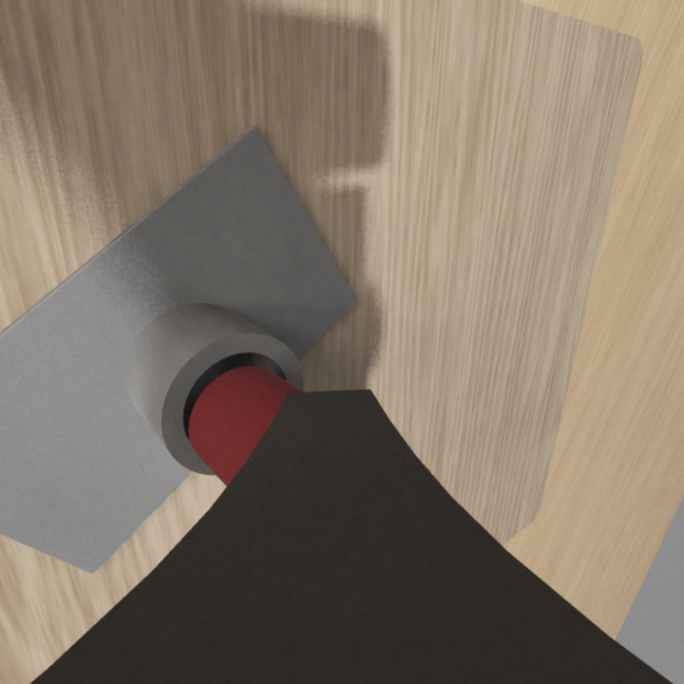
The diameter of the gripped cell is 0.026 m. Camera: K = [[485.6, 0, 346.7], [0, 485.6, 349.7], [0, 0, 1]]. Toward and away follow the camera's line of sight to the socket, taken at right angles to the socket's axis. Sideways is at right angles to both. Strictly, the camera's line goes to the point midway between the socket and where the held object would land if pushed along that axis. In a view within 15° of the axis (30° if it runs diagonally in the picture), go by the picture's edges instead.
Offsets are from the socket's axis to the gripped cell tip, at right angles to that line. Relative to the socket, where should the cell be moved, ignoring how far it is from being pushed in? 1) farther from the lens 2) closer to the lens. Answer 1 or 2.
1

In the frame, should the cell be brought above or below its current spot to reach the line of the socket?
Above

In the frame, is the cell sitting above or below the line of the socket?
Below

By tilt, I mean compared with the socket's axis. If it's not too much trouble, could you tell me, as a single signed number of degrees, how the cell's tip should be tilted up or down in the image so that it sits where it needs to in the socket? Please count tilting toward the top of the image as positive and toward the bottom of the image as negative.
+2°

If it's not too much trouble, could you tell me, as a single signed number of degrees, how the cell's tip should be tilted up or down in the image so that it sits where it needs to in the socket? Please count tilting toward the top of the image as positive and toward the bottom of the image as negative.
+2°

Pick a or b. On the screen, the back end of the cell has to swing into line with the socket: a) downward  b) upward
a
